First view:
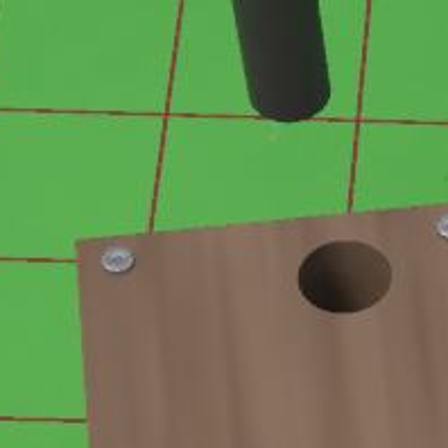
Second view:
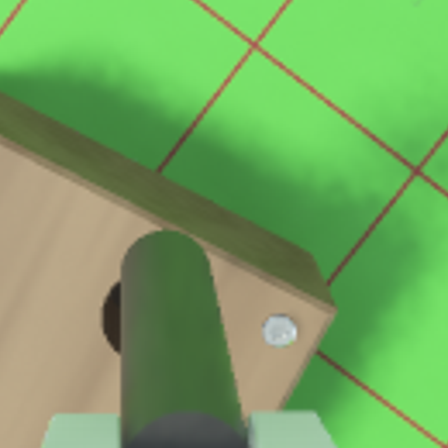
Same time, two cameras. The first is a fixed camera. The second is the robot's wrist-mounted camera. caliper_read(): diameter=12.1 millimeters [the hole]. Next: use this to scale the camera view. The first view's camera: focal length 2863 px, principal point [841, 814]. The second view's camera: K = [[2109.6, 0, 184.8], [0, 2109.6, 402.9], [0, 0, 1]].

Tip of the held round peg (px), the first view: [289, 91]
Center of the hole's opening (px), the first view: [344, 276]
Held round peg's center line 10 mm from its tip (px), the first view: [280, 33]
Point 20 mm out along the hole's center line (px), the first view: [329, 171]
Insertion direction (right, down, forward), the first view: [-0.06, 0.48, 0.87]
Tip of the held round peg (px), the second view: [165, 274]
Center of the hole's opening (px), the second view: [150, 317]
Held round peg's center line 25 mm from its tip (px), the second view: [171, 325]
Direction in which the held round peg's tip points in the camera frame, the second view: [-0.03, -0.26, 0.97]
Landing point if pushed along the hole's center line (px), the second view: [161, 235]
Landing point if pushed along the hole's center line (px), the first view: [310, 221]

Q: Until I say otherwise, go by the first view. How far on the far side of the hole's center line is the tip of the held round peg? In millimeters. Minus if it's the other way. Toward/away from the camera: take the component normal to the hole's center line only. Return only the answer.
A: 10

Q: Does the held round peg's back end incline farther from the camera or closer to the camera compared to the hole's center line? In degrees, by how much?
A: 0°
